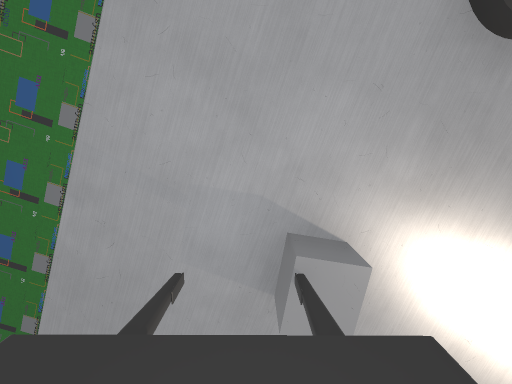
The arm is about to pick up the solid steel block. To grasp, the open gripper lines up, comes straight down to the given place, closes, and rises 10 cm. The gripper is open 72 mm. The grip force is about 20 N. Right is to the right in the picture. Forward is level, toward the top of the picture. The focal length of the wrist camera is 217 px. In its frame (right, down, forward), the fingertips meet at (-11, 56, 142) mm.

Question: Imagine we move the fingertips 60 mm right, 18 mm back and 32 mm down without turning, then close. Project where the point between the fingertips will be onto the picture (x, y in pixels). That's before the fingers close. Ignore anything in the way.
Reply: (316, 275)

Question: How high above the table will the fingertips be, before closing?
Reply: 9 mm

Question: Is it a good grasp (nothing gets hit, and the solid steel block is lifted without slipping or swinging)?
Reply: Yes.

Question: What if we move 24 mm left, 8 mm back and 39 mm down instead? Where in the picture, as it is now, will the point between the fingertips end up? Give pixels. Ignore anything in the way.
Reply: (214, 259)

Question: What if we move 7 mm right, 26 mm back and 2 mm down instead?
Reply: (250, 311)

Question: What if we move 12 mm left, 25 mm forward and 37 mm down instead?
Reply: (227, 223)
